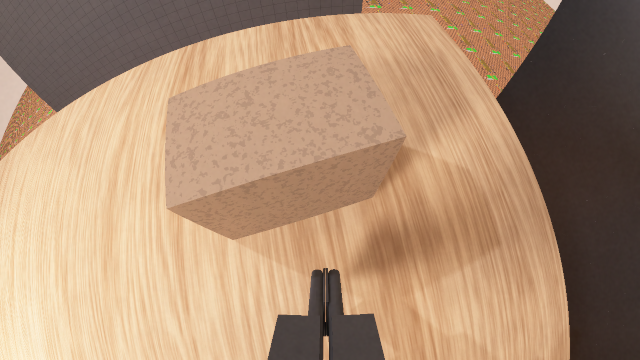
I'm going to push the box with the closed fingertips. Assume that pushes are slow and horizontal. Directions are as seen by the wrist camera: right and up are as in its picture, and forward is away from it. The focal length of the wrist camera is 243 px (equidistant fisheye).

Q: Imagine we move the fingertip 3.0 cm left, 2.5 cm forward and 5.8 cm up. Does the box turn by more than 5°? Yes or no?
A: Yes

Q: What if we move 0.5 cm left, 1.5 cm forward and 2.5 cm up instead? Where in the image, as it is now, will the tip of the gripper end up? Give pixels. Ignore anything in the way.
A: (317, 233)

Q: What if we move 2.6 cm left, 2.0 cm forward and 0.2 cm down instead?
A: (282, 274)
